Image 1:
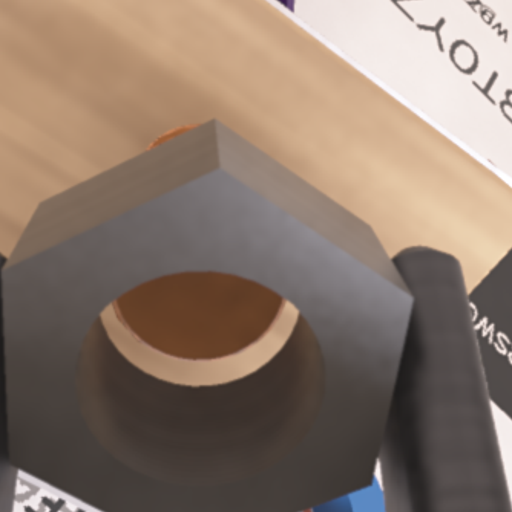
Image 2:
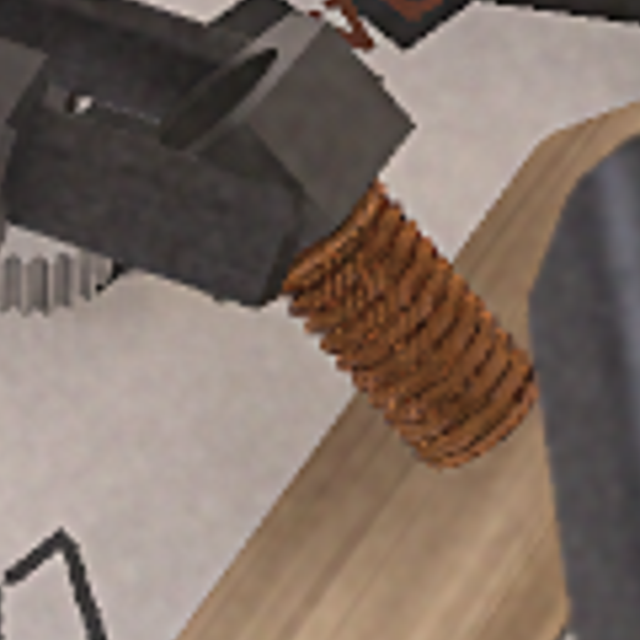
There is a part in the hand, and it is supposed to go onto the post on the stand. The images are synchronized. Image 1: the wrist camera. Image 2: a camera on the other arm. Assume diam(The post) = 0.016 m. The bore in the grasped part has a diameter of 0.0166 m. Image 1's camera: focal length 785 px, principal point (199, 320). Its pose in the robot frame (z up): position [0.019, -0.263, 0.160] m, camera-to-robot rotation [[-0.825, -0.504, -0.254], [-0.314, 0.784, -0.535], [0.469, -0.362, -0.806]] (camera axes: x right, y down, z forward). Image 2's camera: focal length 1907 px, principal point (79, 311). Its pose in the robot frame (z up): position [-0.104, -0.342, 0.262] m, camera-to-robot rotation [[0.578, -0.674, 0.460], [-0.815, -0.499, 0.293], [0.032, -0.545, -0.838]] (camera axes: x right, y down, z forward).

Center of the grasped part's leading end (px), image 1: (199, 299)
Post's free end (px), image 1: (199, 286)
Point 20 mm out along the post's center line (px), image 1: (199, 418)
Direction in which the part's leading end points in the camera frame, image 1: [-0.01, -0.45, 0.89]
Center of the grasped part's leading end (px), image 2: (299, 206)
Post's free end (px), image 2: (315, 225)
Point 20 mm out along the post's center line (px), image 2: (187, 75)
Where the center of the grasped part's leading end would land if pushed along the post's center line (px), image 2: (315, 225)
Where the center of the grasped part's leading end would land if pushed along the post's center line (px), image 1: (199, 286)

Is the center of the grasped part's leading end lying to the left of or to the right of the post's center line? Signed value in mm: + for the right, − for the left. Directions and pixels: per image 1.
0.0
